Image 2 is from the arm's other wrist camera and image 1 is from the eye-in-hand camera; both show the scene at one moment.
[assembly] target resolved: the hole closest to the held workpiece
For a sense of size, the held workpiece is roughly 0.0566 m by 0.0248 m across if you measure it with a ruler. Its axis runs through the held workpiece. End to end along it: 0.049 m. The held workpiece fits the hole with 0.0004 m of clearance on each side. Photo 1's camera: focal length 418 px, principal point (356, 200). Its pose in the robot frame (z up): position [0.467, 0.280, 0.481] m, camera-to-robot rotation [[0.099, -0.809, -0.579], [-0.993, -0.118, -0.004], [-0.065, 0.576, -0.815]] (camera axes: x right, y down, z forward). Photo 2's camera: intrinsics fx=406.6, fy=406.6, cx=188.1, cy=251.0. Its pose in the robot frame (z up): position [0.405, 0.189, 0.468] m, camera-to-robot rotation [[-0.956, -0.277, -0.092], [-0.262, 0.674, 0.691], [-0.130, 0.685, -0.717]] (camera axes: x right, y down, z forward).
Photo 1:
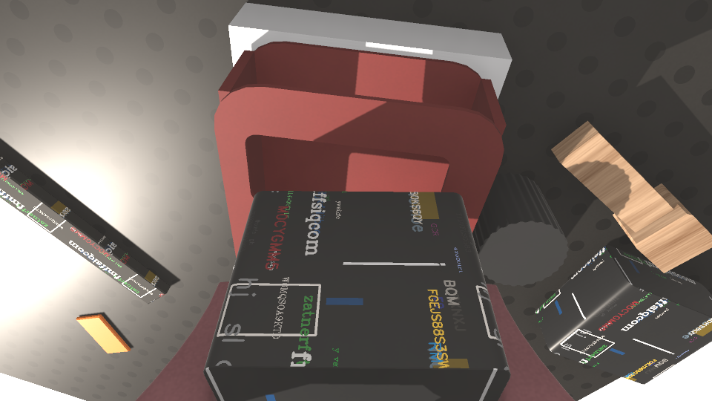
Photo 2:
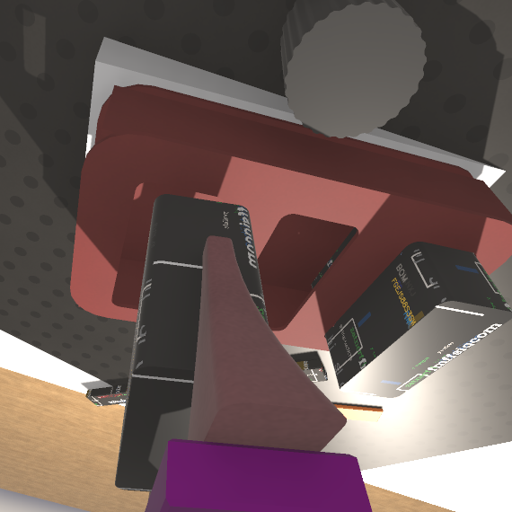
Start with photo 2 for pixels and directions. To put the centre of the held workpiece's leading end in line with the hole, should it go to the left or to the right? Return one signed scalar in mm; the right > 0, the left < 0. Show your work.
Leading end at (185, 277), hole at (161, 259)
Gap along the axis ≈ 10.4 mm
Pushed straight in, it lands at (185, 252)
Its miss has a component of 23.8 px to the right
Scale that way ≈ 3.16 px/mm
Offset = 23.8 / 3.16 = 7.5 mm
Final answer: -7.5
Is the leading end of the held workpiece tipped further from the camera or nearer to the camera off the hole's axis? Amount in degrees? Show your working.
Leading end at (185, 277)
30 mm back along its center line: (183, 366)
If it were straight, that would be at (184, 370)
The difference has a component of 4.3 px nearer to the camera
At about 2.03 px/mm, that's 4.3 / 2.03 = 2.1 mm
Its tail end leans asin(2.1 / 30) = 4° that way, so its leading end points further from the camera
Final answer: further, 4 degrees
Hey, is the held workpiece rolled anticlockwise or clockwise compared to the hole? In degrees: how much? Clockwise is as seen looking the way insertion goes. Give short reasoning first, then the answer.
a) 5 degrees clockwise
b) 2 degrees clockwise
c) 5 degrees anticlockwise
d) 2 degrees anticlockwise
Across its leading end, its midline runs from (143, 271) to (226, 282)
Matched to the hole, that would run from (144, 269) to (225, 285)
So it's rolled about 5° anticlockwise
Final answer: c
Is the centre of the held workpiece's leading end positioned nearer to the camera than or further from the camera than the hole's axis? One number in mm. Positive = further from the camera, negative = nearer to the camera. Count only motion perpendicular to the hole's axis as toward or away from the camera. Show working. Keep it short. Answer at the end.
Photo 2: leading end at (185, 277), hole at (161, 259)
Photo 1: leading end at (358, 224), hole at (345, 181)
Let g be the gap along the axis, d the offset away from photo 2's camera, and s the offset to the right in photo 2
s ≈ 7.5 mm
In photo 2 it looks 4.9 mm out along the axis: 0.73 g + 0.68 d - 0.03 s = 4.9
In photo 1 it looks 5.4 mm across the axis (right is positive): -0.97 d + 0.25 s = 5.4
Solving: g = 10.4 mm, d = -3.6 mm
Final answer: -3.6
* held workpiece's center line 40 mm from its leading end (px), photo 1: (356, 356)
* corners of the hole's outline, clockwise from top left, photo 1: (243, 133), (452, 158), (432, 222), (251, 200)
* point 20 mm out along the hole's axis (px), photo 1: (337, 231)
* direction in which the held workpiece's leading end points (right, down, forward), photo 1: [0.01, -0.67, 0.75]
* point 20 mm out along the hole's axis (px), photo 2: (158, 310)
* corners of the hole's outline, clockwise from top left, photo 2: (137, 179), (228, 199), (178, 316), (110, 305)
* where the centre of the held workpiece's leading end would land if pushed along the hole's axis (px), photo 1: (360, 199)
